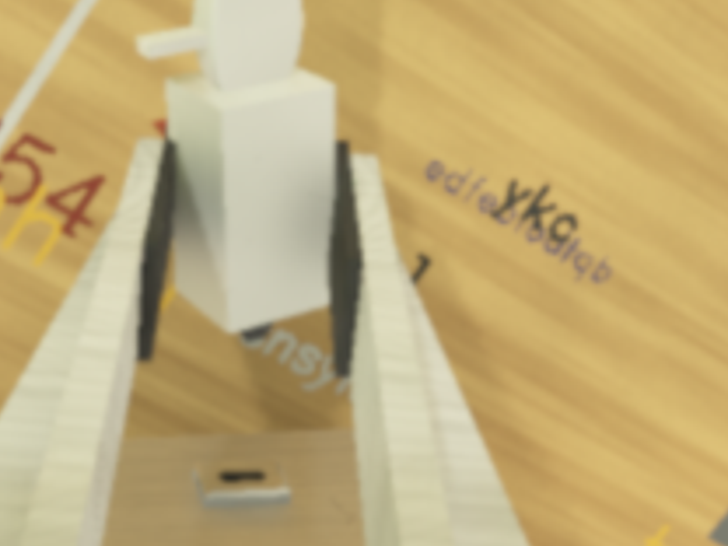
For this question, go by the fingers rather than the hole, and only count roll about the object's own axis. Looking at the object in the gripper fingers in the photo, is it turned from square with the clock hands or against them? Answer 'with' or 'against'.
against
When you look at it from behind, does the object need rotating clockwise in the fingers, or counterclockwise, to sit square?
clockwise
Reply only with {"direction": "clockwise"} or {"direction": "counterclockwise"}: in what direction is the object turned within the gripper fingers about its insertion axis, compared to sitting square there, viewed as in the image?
{"direction": "counterclockwise"}
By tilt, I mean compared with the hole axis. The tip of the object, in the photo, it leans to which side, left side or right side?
right
